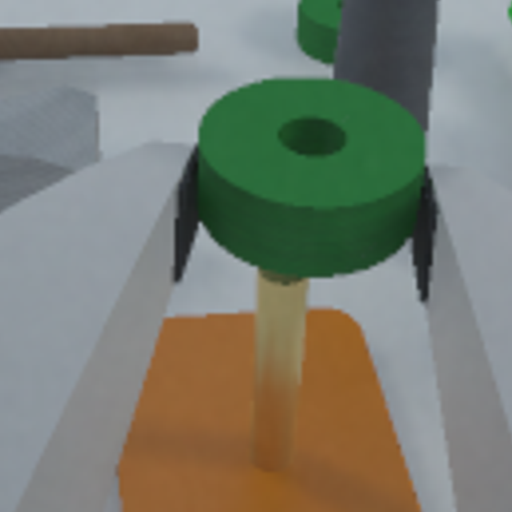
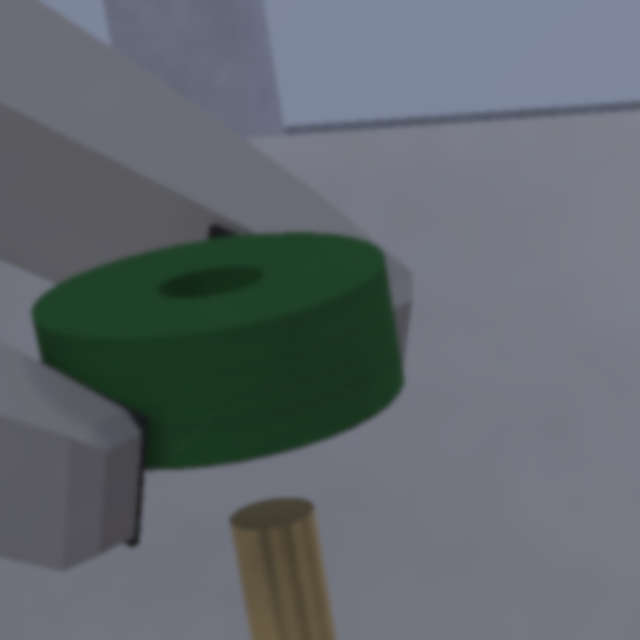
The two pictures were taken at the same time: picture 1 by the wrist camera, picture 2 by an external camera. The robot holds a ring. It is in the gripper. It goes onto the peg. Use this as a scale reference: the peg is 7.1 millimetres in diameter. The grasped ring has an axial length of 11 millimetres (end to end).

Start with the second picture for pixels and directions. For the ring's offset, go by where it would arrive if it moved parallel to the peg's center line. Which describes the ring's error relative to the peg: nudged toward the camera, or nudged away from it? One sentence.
It's nudged toward the camera.
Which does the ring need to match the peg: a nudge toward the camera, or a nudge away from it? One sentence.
It needs a nudge away from the camera.
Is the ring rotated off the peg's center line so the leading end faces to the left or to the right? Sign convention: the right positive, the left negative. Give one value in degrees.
+1
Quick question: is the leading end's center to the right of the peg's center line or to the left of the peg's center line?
Left
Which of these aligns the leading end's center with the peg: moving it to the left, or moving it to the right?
Right
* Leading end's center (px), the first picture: (306, 206)
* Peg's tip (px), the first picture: (283, 267)
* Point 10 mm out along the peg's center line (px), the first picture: (287, 208)
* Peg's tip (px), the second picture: (272, 513)
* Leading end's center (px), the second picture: (234, 407)
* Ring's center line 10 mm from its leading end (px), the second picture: (212, 292)
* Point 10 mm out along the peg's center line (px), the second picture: (252, 402)
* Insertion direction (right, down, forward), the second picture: [0.08, 0.94, 0.33]
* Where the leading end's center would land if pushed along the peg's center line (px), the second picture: (254, 524)
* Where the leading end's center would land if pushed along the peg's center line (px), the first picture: (301, 268)
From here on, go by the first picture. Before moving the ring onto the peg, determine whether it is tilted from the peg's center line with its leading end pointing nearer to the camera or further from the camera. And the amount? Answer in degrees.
0°
